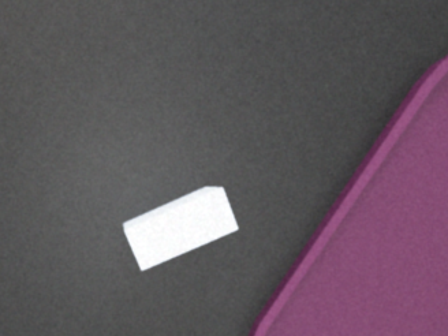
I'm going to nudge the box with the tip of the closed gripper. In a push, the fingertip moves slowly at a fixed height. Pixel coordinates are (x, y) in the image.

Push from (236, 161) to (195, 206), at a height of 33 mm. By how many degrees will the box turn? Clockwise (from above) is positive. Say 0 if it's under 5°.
0
